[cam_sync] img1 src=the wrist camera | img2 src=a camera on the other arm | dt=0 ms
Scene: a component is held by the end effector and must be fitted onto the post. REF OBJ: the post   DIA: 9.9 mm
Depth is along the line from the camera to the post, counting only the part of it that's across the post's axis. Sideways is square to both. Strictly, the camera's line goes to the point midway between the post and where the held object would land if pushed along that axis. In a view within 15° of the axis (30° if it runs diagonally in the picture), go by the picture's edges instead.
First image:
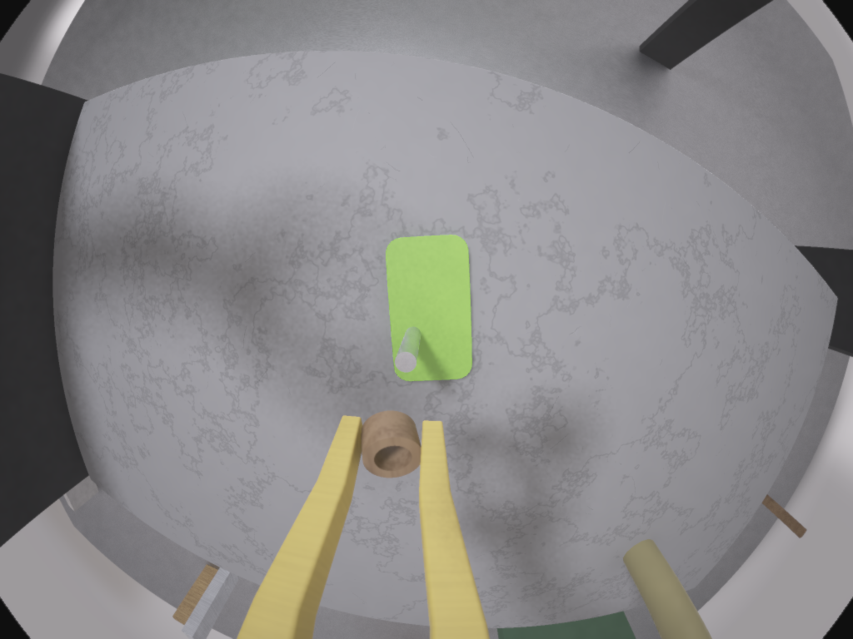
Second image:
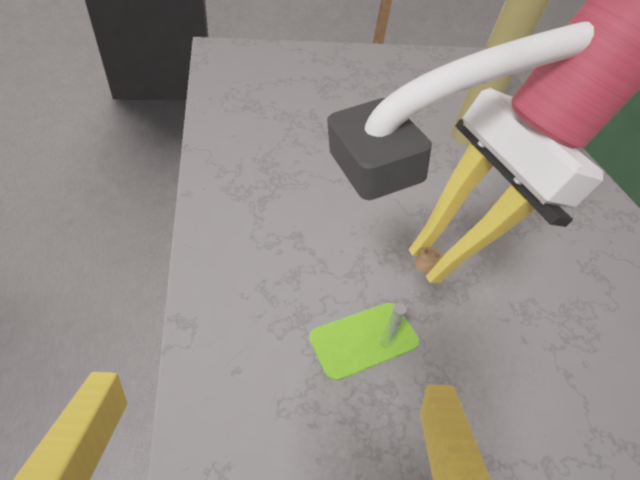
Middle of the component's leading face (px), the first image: (388, 431)
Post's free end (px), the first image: (405, 362)
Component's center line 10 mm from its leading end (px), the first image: (392, 453)
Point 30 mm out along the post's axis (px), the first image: (398, 387)
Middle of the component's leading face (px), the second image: (426, 267)
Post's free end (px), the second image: (400, 308)
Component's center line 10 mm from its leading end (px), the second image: (431, 255)
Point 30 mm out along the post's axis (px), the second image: (410, 286)
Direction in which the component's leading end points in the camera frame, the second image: [-0.20, 0.84, 0.51]
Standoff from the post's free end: 50.8 mm
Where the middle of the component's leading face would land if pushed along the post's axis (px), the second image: (407, 307)
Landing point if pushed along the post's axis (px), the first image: (403, 375)

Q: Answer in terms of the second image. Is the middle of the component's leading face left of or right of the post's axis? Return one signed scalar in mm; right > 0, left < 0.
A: 5.2

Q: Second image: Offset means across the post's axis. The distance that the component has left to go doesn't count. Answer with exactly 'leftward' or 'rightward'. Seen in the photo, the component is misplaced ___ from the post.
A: rightward

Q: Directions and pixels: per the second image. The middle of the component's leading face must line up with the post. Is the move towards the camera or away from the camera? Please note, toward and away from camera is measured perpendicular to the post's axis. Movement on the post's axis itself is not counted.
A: Towards

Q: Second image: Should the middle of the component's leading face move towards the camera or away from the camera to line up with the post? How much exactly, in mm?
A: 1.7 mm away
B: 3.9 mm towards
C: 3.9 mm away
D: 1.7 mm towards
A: B

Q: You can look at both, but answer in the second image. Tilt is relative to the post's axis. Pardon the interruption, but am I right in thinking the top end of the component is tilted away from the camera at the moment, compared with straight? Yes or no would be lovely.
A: Yes

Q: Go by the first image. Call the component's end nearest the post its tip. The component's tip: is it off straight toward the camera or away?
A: Toward, by 8°.

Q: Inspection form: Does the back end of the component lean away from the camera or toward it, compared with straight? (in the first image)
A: The back end leans 8° away from the camera.

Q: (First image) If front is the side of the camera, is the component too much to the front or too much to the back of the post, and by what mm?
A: Too much to the back, 6.5 mm.

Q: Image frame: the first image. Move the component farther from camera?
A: No
